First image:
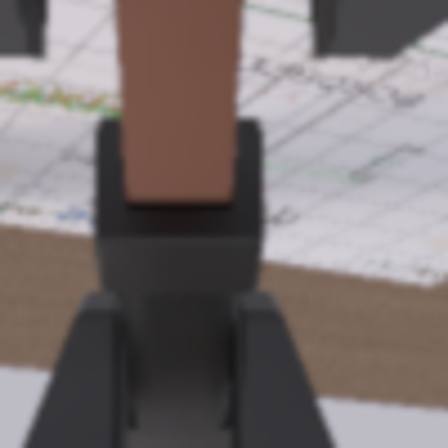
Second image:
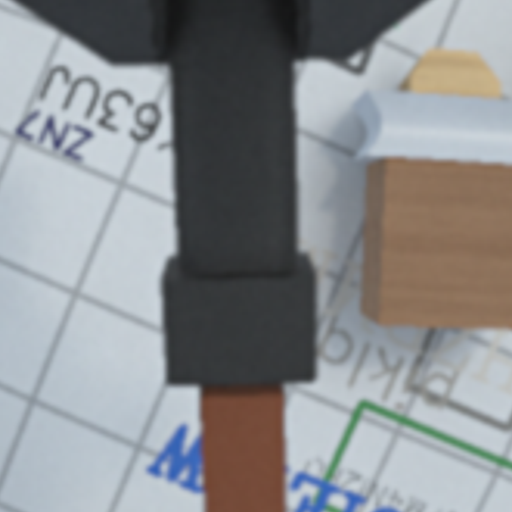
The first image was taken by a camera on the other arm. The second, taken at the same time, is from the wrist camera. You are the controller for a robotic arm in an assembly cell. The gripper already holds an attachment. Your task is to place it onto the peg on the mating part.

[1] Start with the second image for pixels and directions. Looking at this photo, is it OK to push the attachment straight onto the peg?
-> Yes. It's lined up and straight, so guide it straight on.
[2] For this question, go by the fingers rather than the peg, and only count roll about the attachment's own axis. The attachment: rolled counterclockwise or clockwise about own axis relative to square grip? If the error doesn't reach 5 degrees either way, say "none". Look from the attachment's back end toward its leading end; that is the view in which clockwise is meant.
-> none
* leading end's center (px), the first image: (179, 176)
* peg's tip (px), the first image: (179, 170)
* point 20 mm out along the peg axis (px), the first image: (179, 283)
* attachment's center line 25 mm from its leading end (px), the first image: (179, 310)
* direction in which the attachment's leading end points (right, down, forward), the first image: [0.00, -0.33, -0.94]
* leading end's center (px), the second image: (241, 366)
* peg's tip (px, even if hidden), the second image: (241, 376)
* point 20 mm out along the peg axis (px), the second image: (234, 144)
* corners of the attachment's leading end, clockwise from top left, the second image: (172, 350), (308, 346), (319, 384), (164, 389)
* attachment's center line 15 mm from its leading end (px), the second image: (236, 193)
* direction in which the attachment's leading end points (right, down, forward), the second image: [0.03, 0.97, 0.23]
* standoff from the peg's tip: 0.9 mm
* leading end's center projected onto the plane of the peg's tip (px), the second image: (241, 376)
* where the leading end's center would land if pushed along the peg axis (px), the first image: (179, 170)
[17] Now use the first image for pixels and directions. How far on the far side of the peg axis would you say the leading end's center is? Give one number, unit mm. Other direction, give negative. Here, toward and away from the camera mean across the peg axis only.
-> 0.0
